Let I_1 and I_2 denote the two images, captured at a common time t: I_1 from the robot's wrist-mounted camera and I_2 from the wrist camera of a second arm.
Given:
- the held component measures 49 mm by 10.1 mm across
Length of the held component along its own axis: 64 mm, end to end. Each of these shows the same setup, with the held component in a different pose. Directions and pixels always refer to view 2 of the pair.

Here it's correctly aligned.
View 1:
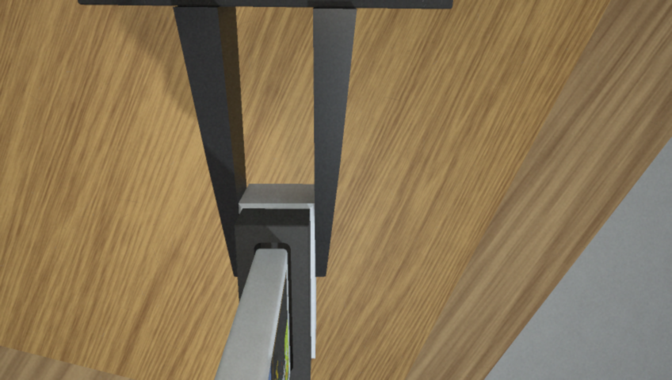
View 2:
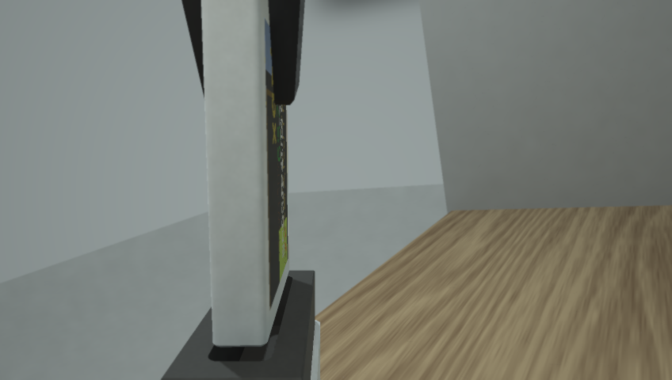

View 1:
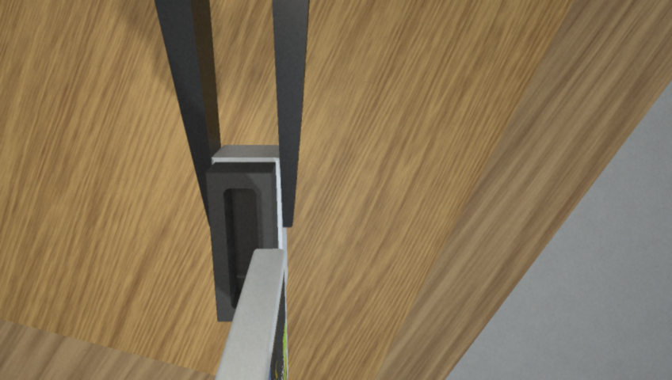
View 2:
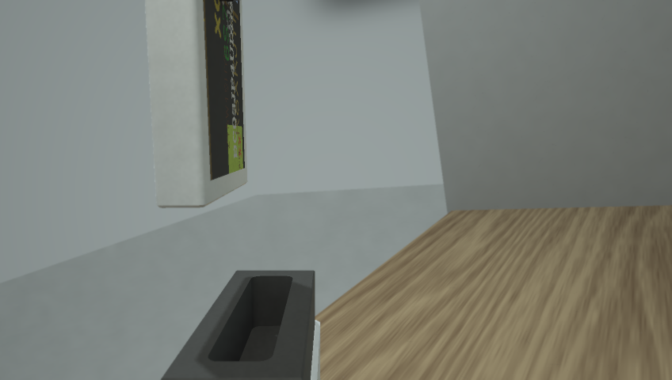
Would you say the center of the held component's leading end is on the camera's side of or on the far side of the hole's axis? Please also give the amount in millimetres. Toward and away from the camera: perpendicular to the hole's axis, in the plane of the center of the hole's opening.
Far side, 13.4 mm
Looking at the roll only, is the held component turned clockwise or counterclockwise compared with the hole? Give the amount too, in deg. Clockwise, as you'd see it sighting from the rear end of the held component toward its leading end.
0 deg

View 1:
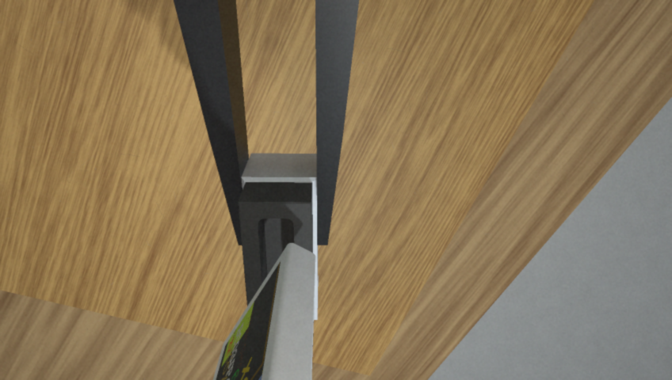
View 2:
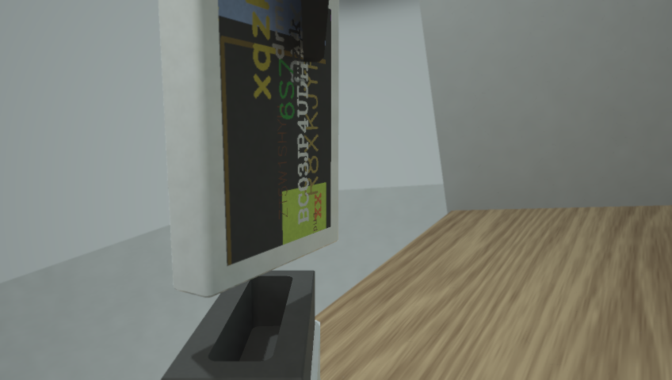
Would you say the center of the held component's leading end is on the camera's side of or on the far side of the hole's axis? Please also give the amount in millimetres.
Camera's side, 0.4 mm
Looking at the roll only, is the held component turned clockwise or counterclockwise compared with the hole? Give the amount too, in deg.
Clockwise, 31 deg
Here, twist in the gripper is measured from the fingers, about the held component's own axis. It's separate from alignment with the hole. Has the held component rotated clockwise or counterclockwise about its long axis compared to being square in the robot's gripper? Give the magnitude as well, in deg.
Clockwise, 31 deg

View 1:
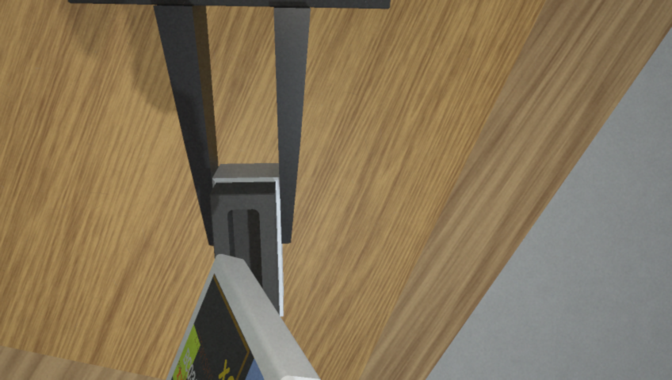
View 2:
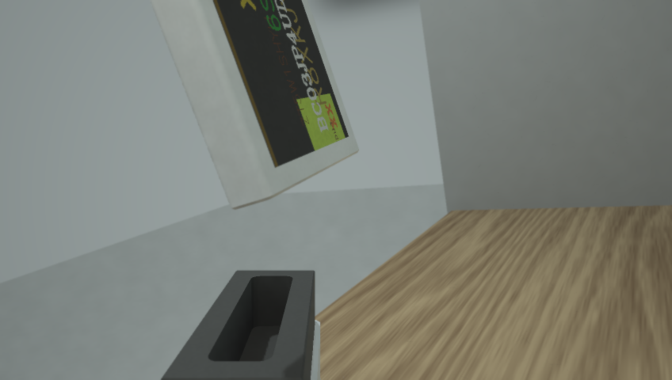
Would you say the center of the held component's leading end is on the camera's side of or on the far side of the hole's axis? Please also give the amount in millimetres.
Far side, 1.6 mm
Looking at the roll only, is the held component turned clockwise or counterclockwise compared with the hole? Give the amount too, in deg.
Clockwise, 25 deg

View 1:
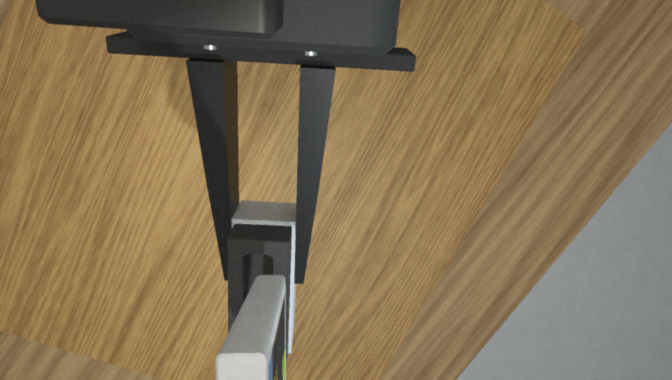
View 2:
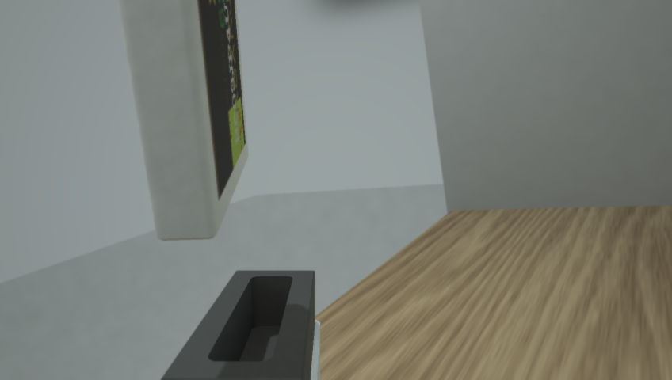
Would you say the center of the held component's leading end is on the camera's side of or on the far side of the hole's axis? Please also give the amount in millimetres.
Camera's side, 3.8 mm
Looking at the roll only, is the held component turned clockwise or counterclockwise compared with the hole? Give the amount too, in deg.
Counterclockwise, 3 deg
